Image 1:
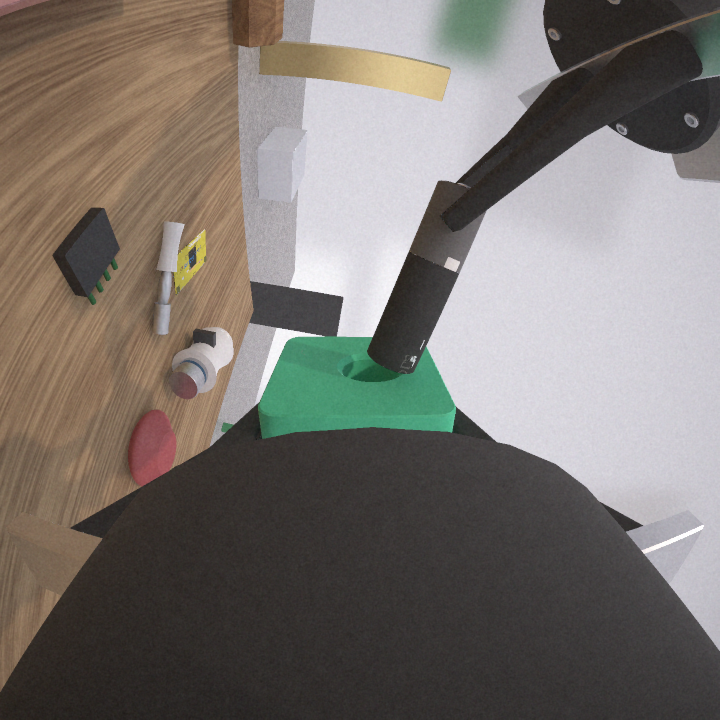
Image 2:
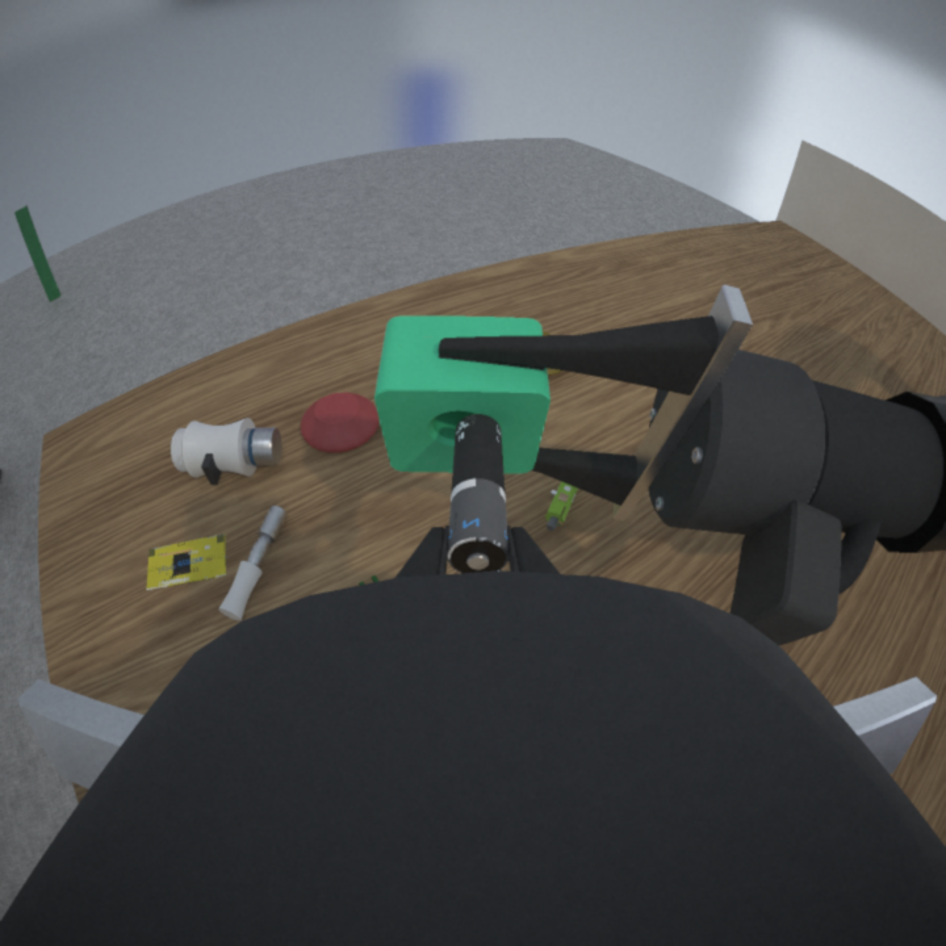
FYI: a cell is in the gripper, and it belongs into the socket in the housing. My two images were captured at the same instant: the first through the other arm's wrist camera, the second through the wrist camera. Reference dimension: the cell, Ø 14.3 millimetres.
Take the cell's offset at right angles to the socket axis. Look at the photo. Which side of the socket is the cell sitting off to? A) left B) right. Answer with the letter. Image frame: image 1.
B
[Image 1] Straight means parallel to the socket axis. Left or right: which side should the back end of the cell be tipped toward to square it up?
Left
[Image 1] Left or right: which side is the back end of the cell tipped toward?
Right
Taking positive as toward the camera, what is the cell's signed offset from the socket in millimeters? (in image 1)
+5 mm
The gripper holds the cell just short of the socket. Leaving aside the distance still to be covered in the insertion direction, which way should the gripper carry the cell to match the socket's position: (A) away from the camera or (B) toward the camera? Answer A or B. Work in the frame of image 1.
A
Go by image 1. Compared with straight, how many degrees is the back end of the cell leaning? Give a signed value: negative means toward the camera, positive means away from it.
+3°
